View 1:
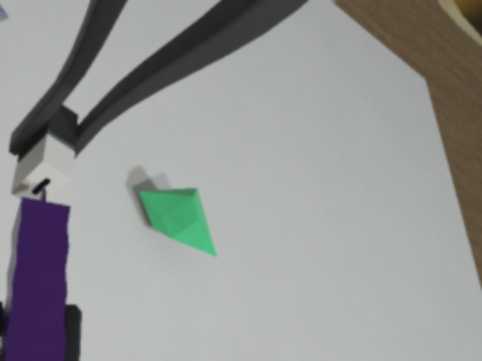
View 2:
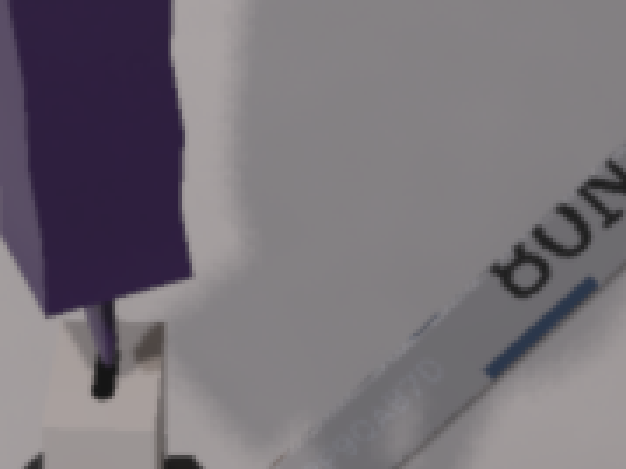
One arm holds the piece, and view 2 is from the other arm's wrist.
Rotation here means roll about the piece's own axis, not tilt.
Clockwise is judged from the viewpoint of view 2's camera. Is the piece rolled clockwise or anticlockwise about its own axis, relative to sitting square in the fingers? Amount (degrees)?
Clockwise, 12.7 degrees

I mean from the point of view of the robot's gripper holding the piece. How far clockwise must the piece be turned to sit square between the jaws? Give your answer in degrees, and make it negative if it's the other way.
-12.7
